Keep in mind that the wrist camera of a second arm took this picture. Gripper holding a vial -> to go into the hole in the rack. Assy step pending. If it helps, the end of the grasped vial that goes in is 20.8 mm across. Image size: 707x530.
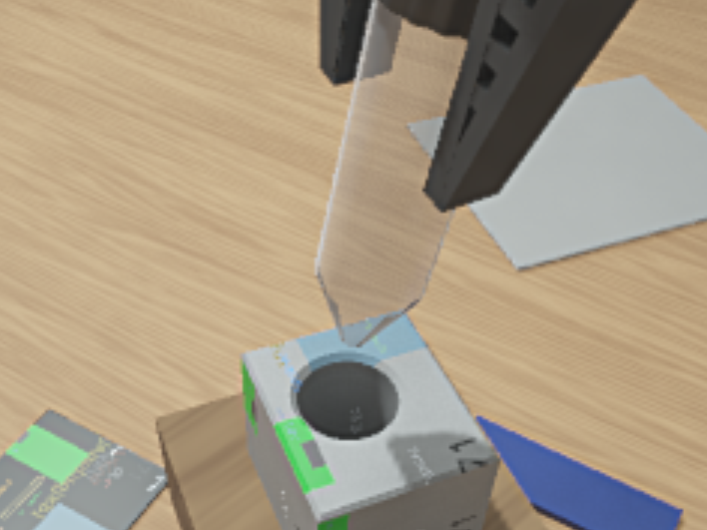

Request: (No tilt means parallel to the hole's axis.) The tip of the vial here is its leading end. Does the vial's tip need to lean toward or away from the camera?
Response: It needs to lean toward the camera.
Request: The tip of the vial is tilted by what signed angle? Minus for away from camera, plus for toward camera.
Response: -3.4°
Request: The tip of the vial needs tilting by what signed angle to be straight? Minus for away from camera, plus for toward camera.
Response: +3.4°
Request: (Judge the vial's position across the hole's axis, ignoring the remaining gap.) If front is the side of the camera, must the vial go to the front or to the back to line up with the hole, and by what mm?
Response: To the back, 6.1 mm.
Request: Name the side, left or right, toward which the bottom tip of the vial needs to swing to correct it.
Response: right
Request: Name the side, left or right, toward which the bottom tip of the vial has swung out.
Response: left
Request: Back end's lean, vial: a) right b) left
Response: a
